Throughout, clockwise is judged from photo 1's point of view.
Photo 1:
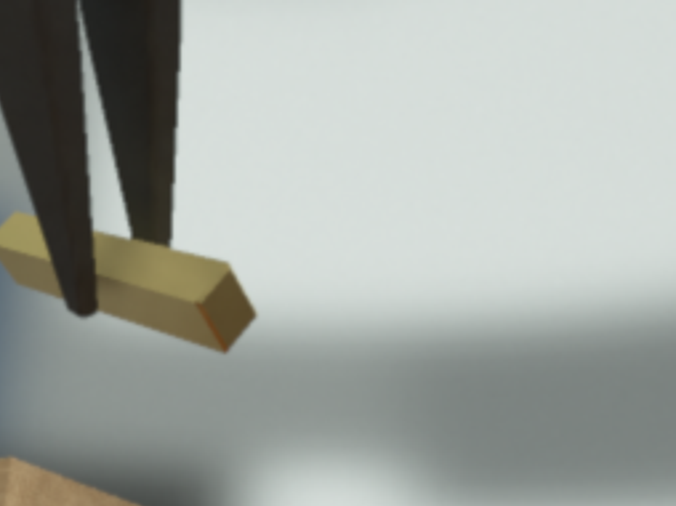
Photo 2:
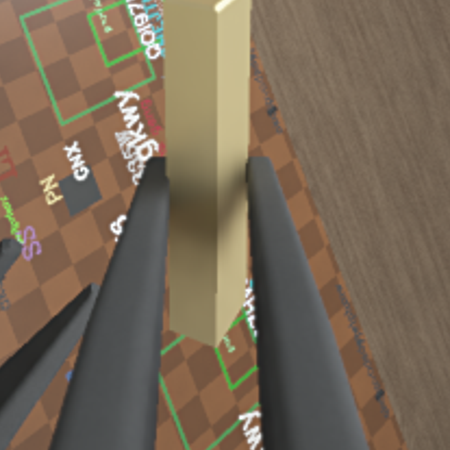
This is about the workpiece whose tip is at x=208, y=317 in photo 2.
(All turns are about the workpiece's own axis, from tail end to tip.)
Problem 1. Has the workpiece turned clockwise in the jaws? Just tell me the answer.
No
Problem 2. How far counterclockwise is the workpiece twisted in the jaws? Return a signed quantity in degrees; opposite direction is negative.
26
